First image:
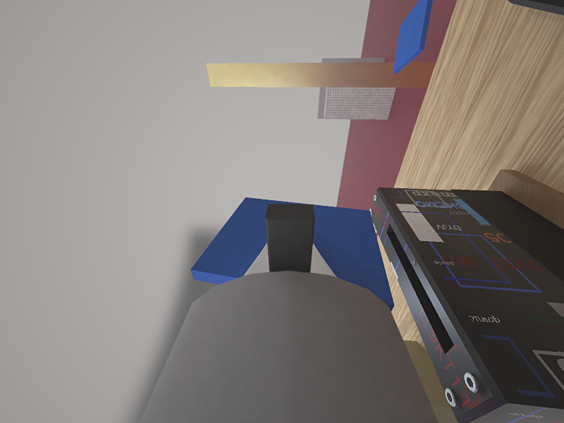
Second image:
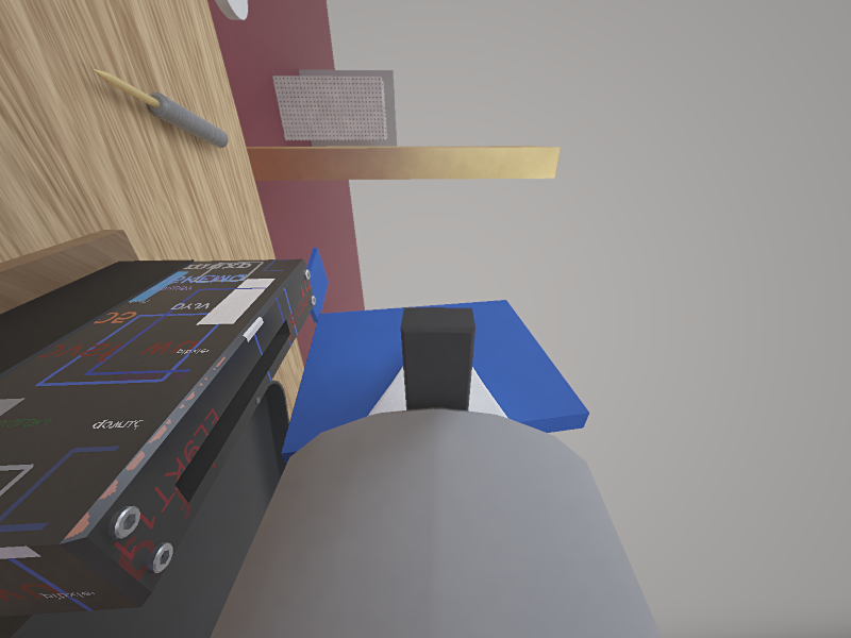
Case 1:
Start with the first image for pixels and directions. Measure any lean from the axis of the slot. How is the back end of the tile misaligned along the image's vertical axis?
Tilted up

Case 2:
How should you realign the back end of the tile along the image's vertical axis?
Tilt it down

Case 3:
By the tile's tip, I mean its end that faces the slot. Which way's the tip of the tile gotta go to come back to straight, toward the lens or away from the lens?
Away

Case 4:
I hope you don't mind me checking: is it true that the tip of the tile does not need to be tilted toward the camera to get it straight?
Yes

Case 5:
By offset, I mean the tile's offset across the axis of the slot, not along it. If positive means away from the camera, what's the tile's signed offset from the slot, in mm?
+3.9 mm

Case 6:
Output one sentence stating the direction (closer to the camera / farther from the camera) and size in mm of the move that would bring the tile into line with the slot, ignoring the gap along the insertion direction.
Move it 3.9 mm closer to the camera.

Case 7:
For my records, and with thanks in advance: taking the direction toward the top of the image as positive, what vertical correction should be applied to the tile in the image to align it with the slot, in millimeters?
-9.1 mm

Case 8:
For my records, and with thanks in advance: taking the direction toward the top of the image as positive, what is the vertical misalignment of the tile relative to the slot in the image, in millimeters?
+9.1 mm

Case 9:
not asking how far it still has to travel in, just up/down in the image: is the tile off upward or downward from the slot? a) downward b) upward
b
